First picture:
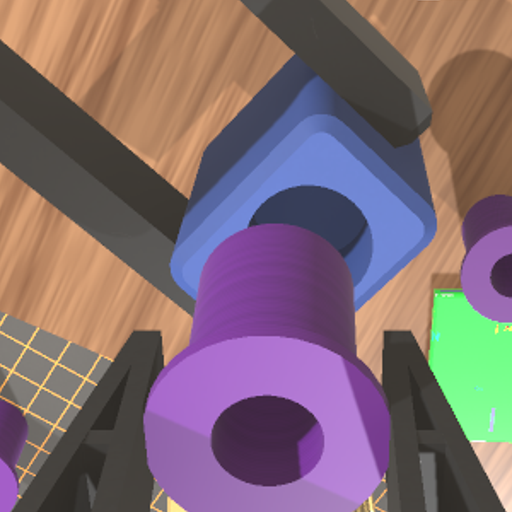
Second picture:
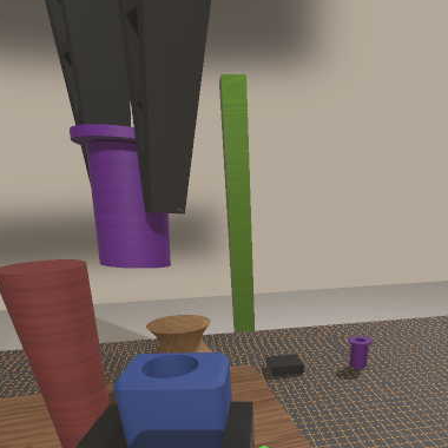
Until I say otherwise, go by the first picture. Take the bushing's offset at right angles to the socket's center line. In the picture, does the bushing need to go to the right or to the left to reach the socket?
It needs to go to the right.
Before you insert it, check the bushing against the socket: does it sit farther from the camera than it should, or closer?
Closer
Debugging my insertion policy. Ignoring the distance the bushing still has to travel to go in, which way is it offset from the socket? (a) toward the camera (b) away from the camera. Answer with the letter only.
a
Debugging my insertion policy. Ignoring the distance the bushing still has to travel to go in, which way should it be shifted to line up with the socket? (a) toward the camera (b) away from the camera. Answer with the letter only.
b
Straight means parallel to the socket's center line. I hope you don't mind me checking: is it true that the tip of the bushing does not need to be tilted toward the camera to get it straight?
Yes
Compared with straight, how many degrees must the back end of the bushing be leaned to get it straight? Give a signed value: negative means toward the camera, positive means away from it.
-6.2°
